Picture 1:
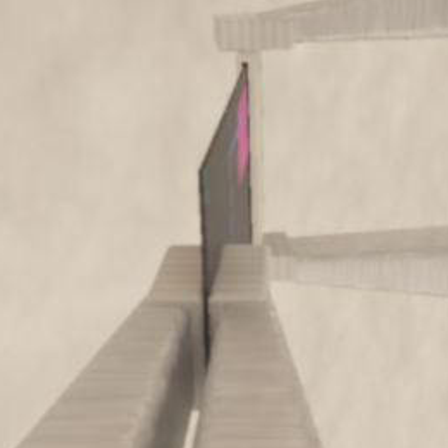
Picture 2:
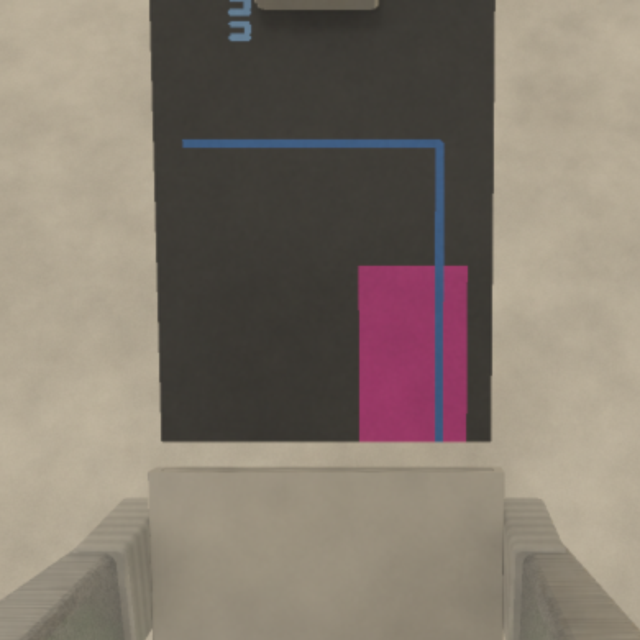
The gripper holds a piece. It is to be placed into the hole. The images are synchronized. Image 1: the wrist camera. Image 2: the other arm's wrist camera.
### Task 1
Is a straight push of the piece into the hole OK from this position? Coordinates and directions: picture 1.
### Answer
Yes. It's lined up and straight, so push it straight in.

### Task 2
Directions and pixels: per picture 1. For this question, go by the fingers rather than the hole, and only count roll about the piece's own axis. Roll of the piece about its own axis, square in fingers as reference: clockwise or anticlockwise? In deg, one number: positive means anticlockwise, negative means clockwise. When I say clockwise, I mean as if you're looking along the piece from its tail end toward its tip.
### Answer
0

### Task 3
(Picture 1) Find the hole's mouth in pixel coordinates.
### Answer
(247, 166)

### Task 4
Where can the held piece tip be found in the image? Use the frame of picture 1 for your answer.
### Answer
(246, 172)

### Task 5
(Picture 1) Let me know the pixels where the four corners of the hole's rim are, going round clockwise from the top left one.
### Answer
(241, 65), (248, 65), (252, 261), (246, 261)

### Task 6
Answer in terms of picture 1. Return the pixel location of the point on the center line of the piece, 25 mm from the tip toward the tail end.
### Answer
(239, 205)

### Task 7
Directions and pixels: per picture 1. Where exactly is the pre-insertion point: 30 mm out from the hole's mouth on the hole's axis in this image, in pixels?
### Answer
(238, 205)

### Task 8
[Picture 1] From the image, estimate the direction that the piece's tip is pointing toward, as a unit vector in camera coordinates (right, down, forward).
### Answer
[0.01, -0.26, 0.97]

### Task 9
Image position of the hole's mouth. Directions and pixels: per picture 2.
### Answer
(327, 469)

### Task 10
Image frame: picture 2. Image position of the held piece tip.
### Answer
(326, 441)

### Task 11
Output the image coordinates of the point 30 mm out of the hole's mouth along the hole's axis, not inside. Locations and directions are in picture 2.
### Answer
(325, 286)

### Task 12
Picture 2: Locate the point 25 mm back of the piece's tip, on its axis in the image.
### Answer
(325, 288)

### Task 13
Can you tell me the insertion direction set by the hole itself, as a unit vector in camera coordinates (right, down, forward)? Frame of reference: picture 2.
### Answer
[0.00, 1.00, 0.08]

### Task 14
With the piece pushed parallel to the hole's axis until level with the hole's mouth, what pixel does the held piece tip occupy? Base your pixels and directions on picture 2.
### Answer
(326, 469)

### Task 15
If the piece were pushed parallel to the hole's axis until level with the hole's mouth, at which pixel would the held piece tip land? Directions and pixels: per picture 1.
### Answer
(248, 166)
